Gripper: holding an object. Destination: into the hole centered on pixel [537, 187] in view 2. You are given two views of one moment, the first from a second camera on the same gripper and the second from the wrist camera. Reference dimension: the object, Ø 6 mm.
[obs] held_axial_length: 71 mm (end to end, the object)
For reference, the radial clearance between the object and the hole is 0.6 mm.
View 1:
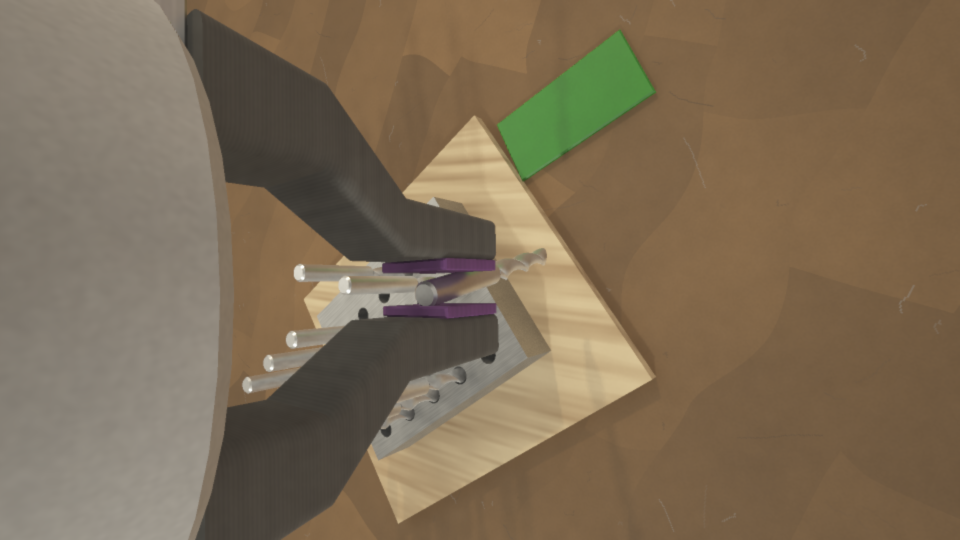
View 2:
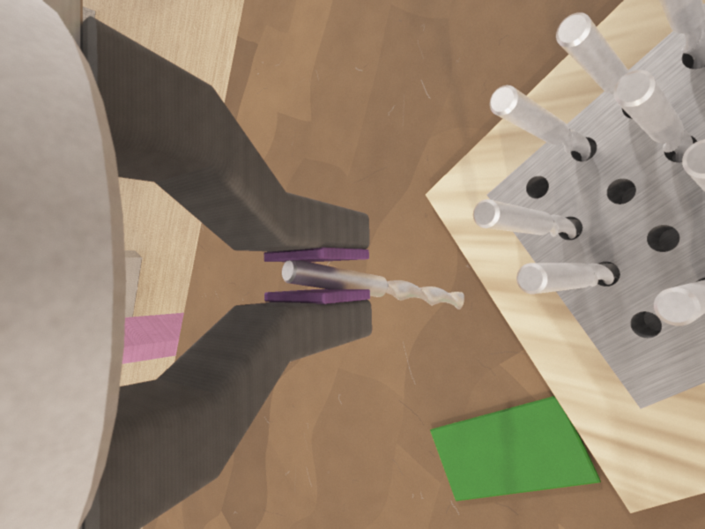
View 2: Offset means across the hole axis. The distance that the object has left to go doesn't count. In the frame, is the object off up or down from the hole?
down
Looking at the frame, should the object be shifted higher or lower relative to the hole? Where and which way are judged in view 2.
Higher
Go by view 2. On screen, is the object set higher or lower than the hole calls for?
lower
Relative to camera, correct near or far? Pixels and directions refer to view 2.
Near
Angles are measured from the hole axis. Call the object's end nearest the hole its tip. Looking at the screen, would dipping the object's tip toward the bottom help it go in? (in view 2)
No
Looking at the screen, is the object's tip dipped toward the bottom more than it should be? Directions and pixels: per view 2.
Yes
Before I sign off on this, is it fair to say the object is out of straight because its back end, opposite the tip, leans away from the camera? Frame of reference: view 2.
Yes
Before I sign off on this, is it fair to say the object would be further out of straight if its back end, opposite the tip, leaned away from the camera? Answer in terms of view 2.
Yes
